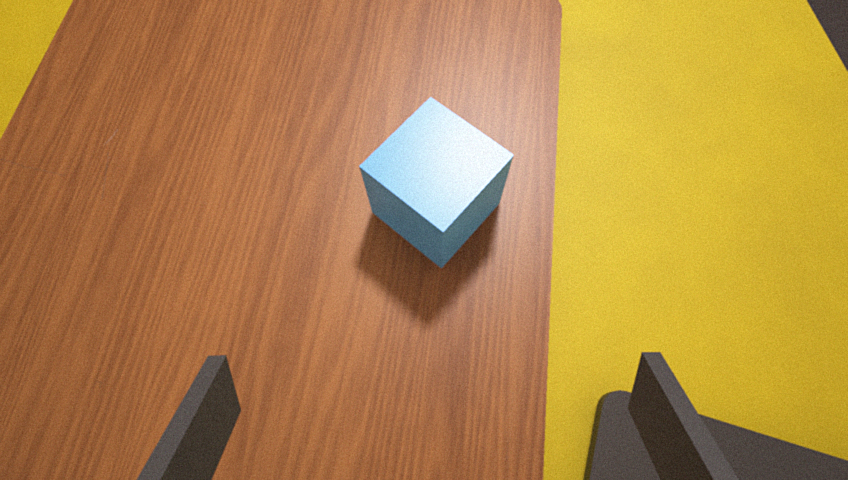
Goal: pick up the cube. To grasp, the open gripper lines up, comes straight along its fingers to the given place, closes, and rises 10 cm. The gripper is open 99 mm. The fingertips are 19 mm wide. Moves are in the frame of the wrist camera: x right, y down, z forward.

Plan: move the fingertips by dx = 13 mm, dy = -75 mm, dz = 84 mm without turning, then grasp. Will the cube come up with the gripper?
Yes.

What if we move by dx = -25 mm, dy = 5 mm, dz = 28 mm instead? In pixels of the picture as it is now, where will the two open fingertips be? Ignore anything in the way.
[187, 370] and [510, 368]

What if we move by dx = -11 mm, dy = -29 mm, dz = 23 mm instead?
[228, 261] and [564, 257]

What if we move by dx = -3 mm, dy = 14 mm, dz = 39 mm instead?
[270, 391] and [572, 388]

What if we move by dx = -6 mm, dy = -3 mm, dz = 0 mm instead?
[209, 371] and [607, 368]

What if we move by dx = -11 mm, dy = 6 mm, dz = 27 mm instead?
[233, 375] and [560, 373]

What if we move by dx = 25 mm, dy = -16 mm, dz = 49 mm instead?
[360, 296] and [645, 294]
